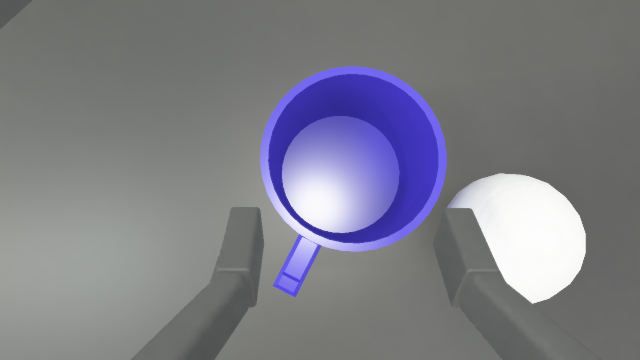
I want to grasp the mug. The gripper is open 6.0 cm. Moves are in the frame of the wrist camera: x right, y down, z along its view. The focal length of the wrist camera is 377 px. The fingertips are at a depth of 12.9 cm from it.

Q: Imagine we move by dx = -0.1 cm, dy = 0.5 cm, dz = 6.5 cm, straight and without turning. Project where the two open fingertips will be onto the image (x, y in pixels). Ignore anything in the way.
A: [279, 221] and [395, 221]

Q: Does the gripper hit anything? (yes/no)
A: yes
